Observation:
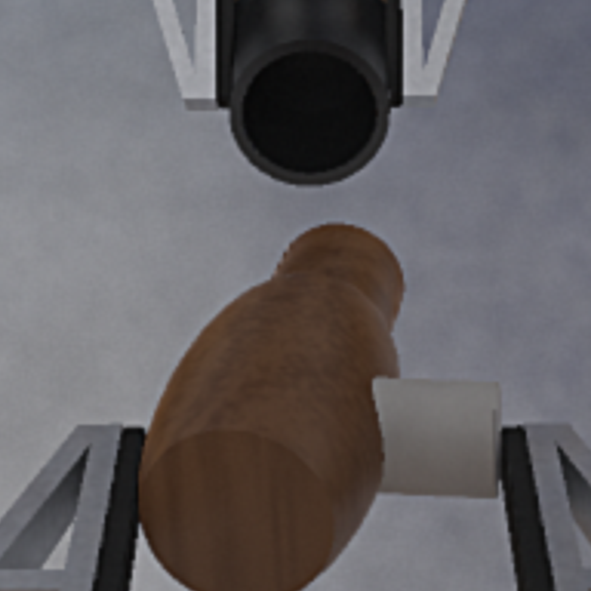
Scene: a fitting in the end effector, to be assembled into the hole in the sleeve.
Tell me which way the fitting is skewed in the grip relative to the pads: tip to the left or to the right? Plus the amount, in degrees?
10° right
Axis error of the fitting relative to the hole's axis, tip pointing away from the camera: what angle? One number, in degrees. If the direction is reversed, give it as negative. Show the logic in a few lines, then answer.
Tip at (341, 281)
30 mm back along its center line: (276, 427)
If it were straight, that would be at (345, 474)
The difference has a component of 41.5 px nearer to the camera
At about 10.81 px/mm, that's 41.5 / 10.81 = 3.8 mm
Its rear end leans asin(3.8 / 30) = 7° that way, so its tip points further from the camera
Answer: 7
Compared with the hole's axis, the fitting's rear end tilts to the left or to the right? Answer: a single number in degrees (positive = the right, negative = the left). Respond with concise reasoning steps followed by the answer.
Tip at (341, 281)
30 mm back along its center line: (276, 427)
If it were straight, that would be at (345, 474)
The difference has a component of 68.4 px to the left
At about 13.05 px/mm, that's 68.4 / 13.05 = 5.2 mm
Its rear end leans asin(5.2 / 30) = 10° that way, so its tip points to the right
Answer: -10
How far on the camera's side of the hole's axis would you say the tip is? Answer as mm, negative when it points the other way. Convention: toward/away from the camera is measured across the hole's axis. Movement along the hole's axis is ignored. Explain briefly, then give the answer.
Tip at (341, 281), hole at (309, 114)
Gap along the axis ≈ 22.1 mm
Pushed straight in, it lands at (339, 174)
Its miss has a component of 59.8 px further from the camera
Scale that way ≈ 8.94 px/mm
Offset = 59.8 / 8.94 = 6.7 mm
Answer: -6.7
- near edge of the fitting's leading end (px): (342, 224)
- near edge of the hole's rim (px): (309, 52)
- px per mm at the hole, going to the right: 10.0
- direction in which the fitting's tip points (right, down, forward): [0.17, -0.33, 0.93]
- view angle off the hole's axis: 24°
